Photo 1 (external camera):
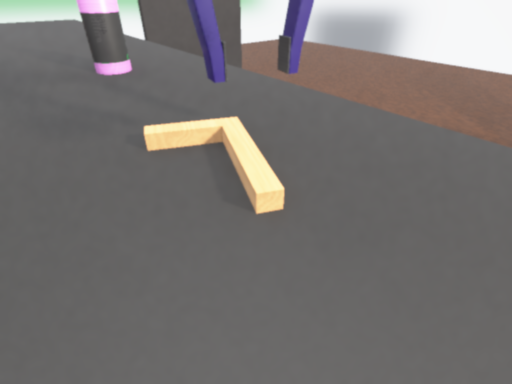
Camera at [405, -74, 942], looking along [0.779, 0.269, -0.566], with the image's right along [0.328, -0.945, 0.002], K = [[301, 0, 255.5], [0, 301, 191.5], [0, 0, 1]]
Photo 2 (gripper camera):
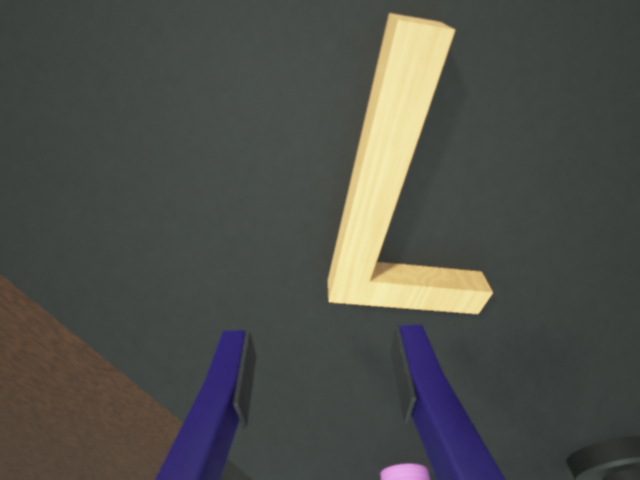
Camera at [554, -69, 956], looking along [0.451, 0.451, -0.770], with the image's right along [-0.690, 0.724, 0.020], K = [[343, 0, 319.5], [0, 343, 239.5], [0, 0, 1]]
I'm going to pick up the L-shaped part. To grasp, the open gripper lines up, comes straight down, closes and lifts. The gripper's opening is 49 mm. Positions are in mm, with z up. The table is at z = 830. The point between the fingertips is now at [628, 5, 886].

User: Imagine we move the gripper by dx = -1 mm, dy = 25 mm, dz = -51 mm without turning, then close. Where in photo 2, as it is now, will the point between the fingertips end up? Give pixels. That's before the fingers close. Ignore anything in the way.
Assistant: [357, 270]

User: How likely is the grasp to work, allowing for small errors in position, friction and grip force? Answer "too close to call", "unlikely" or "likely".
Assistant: unlikely
